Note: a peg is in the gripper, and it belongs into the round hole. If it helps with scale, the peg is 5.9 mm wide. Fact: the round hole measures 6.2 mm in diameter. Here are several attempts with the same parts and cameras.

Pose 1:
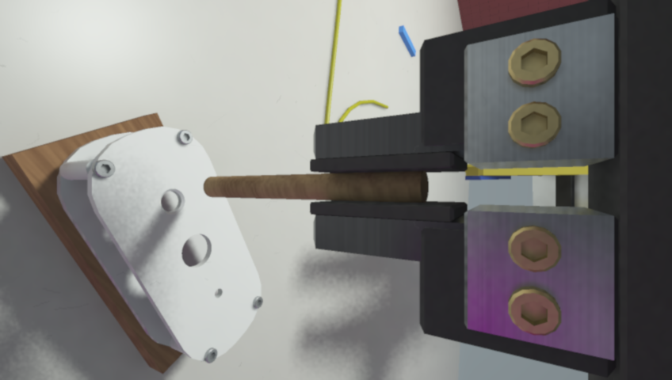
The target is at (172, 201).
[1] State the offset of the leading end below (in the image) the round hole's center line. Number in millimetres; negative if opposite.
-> -4.4
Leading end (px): (212, 186)

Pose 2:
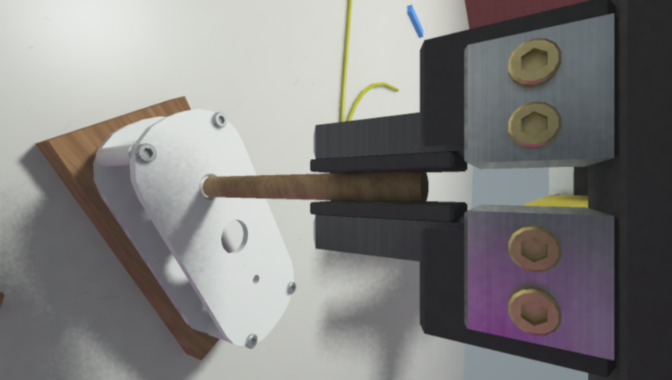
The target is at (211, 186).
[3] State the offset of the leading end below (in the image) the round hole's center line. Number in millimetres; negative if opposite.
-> 0.0
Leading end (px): (212, 186)

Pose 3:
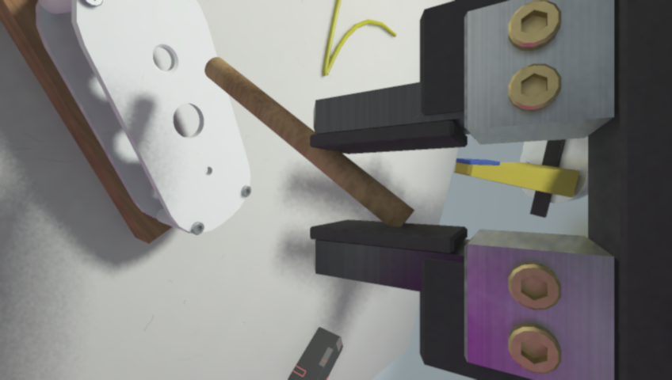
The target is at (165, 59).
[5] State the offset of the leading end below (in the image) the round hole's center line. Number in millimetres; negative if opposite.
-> 2.0
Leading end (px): (214, 68)

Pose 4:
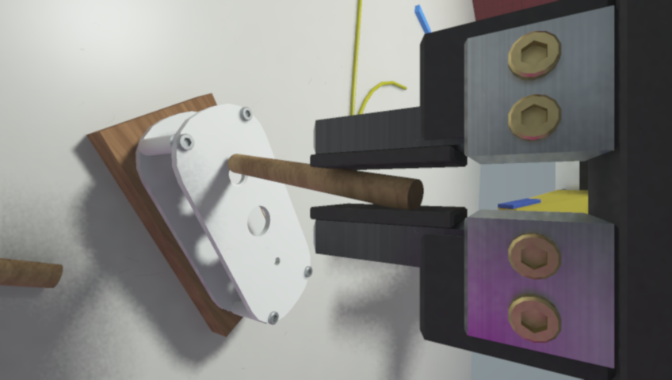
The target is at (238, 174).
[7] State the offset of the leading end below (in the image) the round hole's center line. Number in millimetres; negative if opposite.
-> -3.5
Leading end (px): (236, 163)

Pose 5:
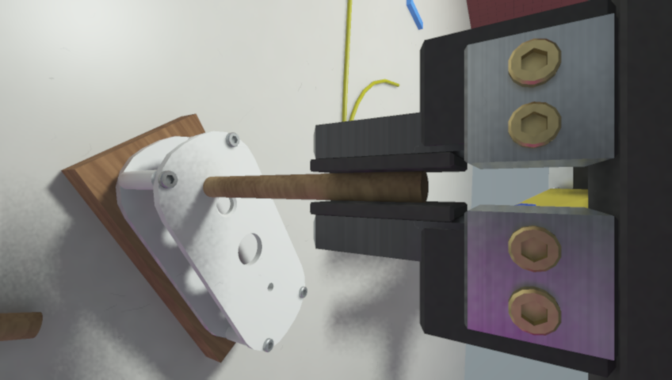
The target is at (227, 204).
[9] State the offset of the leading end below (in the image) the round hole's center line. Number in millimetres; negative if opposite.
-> -5.0
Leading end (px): (212, 186)

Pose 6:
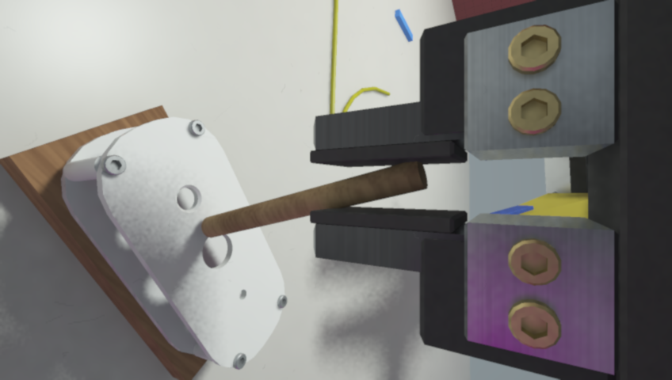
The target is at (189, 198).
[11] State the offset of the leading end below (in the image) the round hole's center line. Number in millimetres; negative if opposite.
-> 7.7
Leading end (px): (210, 227)

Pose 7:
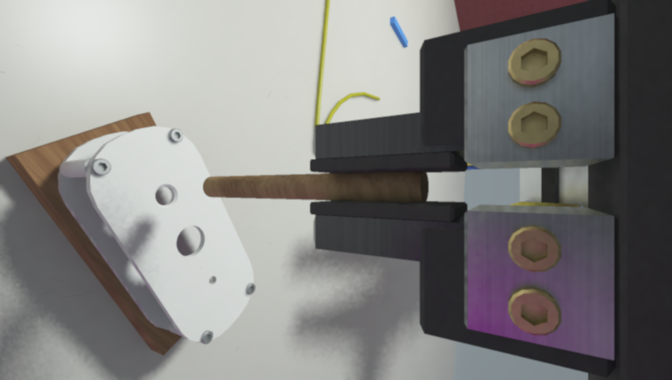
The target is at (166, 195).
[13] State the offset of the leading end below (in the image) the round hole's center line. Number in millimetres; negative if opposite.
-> -2.9
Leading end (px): (212, 186)

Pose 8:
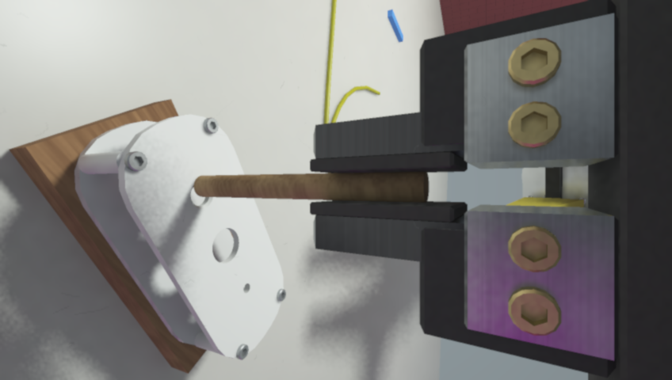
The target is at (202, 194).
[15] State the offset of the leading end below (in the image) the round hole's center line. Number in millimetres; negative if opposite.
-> -2.4
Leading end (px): (202, 186)
